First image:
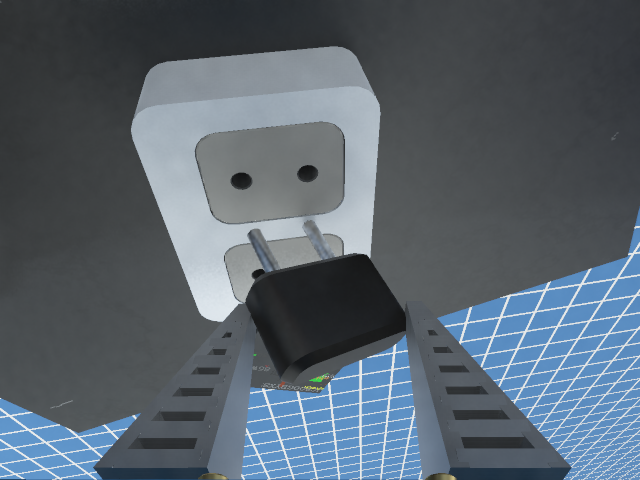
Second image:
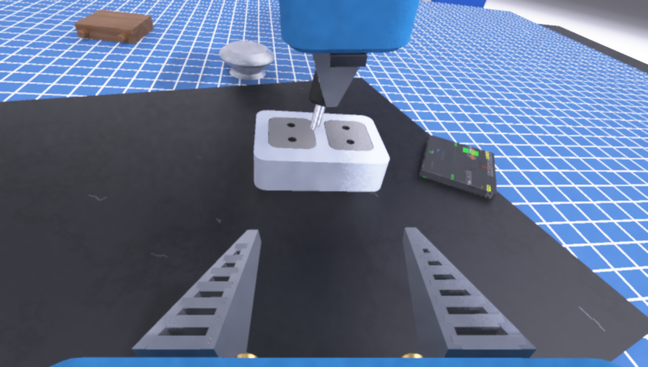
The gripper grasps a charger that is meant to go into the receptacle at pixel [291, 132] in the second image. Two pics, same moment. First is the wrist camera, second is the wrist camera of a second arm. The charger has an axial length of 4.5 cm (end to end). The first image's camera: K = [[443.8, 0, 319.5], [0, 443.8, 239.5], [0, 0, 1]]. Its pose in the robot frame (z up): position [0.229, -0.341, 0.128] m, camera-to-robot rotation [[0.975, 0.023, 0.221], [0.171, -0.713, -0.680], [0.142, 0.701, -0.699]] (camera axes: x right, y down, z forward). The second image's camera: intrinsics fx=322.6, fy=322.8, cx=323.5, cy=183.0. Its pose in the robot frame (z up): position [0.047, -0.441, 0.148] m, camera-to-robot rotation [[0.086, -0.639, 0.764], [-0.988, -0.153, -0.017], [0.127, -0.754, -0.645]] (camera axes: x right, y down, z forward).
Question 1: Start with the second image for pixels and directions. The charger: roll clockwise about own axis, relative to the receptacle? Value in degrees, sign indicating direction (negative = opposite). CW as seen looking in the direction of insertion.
20
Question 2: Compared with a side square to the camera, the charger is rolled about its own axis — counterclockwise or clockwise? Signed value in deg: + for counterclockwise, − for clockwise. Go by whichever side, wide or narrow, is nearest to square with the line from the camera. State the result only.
-8
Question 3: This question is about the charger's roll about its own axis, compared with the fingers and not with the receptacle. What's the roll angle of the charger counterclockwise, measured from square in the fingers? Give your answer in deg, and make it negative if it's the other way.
-25
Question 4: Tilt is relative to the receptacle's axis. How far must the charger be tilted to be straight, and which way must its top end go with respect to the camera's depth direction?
21 degrees, top end toward the camera
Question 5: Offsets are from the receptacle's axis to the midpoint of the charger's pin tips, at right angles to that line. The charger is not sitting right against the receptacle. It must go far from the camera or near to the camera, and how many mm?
Near to the camera, by 2 mm.
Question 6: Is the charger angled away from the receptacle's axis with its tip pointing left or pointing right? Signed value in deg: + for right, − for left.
-10
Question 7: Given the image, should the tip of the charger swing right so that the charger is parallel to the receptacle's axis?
Yes
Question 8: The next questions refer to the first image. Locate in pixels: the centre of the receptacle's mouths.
(274, 177)
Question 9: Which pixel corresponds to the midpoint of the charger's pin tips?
(281, 227)
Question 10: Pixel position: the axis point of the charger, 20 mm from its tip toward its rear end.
(310, 280)
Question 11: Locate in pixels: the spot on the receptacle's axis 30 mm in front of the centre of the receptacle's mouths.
(283, 253)
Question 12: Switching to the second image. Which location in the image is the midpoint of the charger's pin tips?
(314, 127)
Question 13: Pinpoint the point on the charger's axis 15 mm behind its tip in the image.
(320, 107)
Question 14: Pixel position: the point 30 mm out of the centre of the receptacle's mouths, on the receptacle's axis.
(294, 92)
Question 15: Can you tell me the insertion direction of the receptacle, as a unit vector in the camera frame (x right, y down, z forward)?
[-0.13, 0.75, 0.64]
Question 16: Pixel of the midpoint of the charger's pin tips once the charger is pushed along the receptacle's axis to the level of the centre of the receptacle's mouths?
(313, 133)
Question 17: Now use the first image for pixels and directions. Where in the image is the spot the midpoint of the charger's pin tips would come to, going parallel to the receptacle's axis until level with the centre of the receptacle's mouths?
(280, 218)
